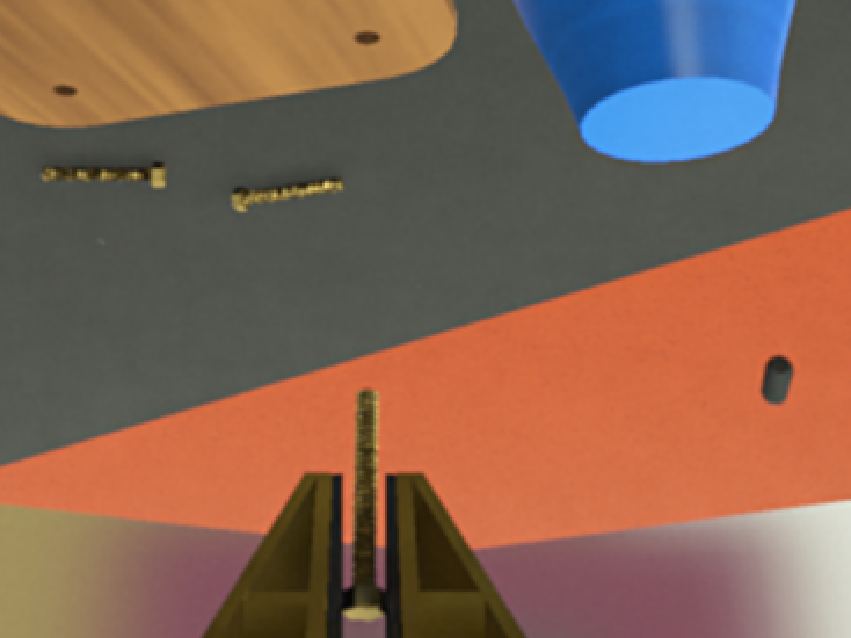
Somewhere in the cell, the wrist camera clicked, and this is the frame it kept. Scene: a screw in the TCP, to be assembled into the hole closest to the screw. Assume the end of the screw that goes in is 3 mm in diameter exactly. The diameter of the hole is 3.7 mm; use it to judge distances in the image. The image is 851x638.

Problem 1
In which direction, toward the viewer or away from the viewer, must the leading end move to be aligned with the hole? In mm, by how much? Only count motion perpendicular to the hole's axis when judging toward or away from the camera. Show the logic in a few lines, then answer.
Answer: Leading end at (367, 393), hole at (367, 38)
Gap along the axis ≈ 47.5 mm
Pushed straight in, it lands at (366, 62)
Its miss has a component of 24.0 px away from the viewer
Scale that way ≈ 3.46 px/mm
Offset = 24.0 / 3.46 = 6.9 mm
So: toward, 6.9 mm
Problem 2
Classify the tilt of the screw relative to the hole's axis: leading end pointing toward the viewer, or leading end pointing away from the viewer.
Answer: away
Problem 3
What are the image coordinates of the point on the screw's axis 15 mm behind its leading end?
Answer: (365, 515)
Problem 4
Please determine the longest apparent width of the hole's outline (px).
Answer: 26 px
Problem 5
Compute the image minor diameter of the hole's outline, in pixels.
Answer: 13 px
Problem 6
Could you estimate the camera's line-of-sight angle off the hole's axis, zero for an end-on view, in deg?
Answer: 60°
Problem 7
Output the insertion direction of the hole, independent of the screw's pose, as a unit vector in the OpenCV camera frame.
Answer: [0.00, -0.86, 0.51]
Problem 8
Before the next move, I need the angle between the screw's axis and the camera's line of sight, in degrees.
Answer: 65°
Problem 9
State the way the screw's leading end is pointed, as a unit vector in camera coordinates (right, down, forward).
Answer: [0.02, -0.74, 0.68]
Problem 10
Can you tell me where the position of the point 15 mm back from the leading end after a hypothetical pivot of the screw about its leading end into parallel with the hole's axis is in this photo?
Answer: (367, 522)
